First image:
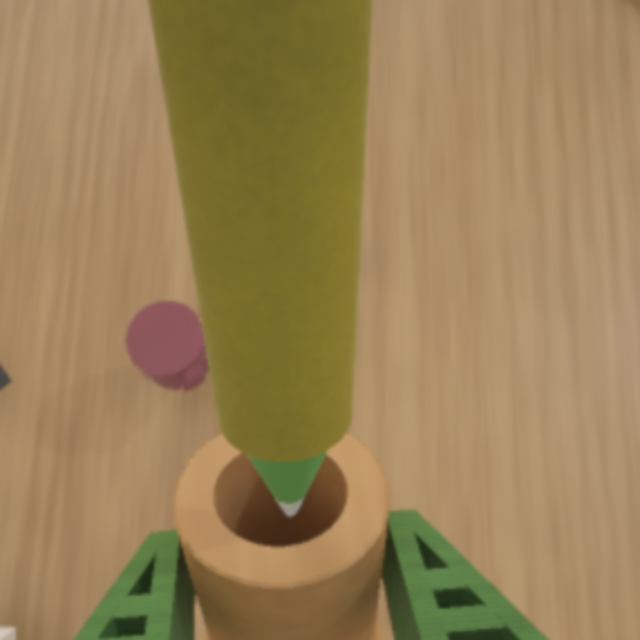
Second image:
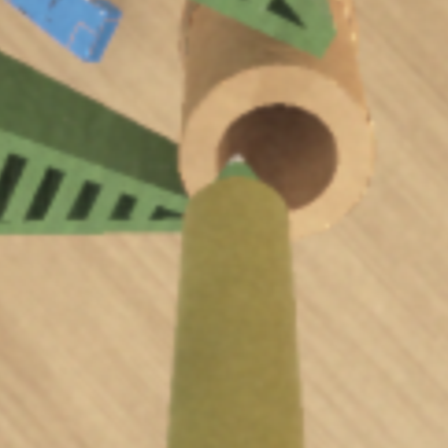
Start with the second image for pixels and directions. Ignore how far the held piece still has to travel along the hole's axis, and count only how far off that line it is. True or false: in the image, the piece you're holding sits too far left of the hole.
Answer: True
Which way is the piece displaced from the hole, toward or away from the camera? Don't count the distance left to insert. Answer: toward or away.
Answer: toward
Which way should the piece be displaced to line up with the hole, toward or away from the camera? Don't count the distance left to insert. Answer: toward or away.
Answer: away
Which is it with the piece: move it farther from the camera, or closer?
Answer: Move it farther from the camera, 2.2 mm.
